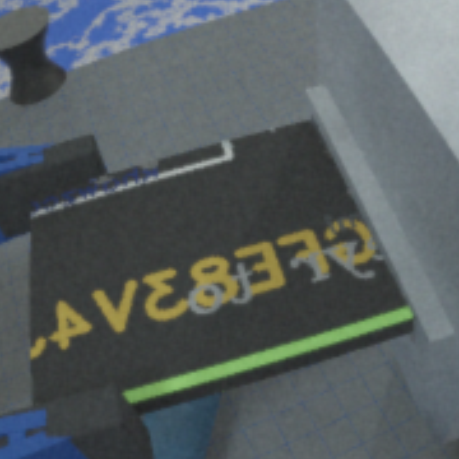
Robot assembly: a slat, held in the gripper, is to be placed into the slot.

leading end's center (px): (354, 210)
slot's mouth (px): (356, 214)
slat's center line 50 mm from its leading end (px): (142, 270)
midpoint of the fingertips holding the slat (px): (114, 274)
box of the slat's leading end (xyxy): [309, 119, 414, 332]
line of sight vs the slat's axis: 76.7°
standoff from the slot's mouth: 0.2 mm
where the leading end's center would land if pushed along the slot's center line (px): (354, 210)
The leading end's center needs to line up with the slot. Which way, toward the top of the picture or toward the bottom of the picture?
down
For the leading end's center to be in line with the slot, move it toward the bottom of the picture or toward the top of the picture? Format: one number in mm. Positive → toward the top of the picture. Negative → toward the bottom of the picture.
-1.1
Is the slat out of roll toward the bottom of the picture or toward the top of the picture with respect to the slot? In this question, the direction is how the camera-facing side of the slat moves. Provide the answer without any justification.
up
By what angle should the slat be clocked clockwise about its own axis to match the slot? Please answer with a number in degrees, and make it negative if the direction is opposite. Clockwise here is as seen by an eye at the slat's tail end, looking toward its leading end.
5.6
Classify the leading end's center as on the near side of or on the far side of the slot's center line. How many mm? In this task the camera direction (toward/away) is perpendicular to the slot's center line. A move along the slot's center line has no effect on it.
Unclear from this view: probably between 4.0 mm to the near side and 7.0 mm to the far side. A closer look or another angle would help.
